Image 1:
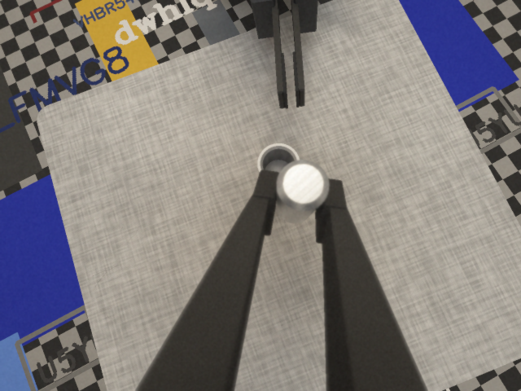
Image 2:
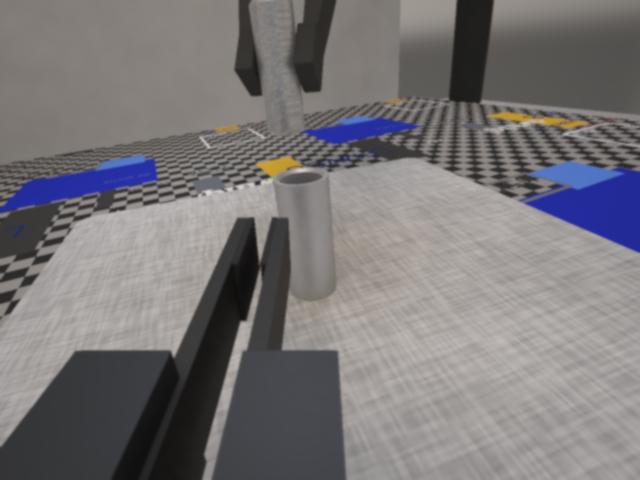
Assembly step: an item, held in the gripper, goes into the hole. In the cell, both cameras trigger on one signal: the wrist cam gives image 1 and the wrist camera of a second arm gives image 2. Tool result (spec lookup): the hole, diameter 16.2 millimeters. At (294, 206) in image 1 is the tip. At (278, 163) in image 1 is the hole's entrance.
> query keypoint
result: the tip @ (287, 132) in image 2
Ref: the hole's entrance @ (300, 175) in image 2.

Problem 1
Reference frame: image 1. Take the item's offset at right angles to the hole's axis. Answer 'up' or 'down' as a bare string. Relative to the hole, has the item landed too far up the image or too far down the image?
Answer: down
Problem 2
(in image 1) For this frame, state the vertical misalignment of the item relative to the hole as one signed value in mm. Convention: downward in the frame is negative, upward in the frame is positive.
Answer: -23 mm
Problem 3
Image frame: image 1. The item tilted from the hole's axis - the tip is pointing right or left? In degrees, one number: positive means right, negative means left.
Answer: 0
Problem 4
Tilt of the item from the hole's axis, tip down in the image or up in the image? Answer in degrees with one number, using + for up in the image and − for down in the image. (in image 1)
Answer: 0
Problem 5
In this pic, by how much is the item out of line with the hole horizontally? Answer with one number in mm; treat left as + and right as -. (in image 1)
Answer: -7 mm
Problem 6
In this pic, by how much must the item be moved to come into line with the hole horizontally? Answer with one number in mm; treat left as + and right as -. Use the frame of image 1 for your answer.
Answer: +7 mm
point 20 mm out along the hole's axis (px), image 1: (278, 150)
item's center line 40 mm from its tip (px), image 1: (301, 188)
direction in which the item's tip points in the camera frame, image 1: [0.04, 0.17, 0.98]
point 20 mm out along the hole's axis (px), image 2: (294, 120)
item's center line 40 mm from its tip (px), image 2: (272, 19)
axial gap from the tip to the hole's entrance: 11 mm
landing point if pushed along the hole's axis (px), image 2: (290, 159)
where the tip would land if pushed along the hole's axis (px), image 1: (293, 209)
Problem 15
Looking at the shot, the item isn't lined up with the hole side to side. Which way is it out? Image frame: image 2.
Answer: Left
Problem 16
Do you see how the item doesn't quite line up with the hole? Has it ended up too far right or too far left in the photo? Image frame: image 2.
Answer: It's ended up too far left.
